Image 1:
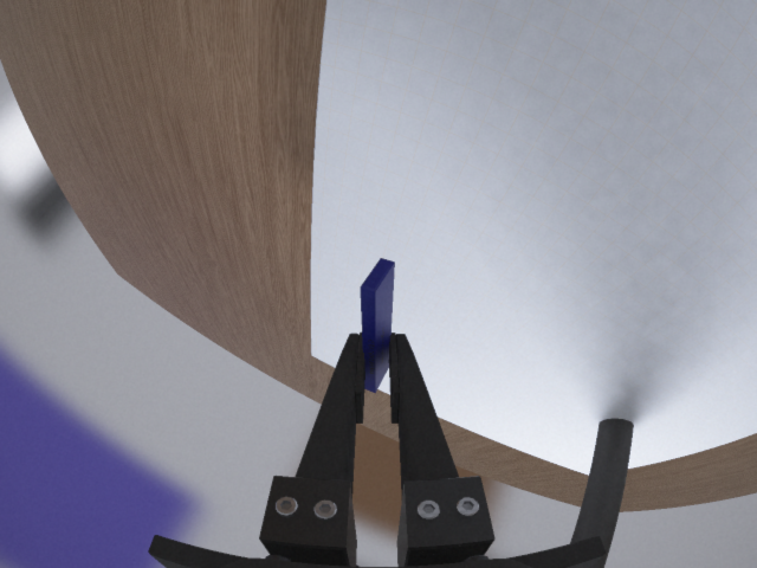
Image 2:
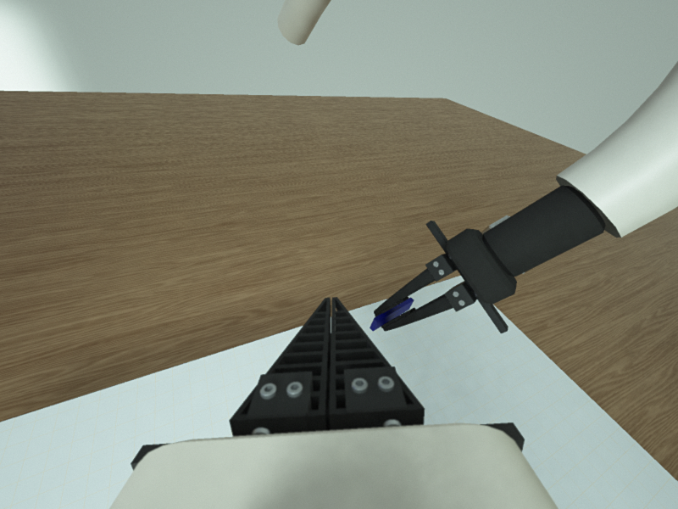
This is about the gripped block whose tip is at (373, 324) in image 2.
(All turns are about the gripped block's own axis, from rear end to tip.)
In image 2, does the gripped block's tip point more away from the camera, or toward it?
Toward
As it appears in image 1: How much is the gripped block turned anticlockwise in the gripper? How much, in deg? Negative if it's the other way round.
-24.4
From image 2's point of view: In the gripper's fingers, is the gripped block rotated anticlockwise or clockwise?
Anticlockwise
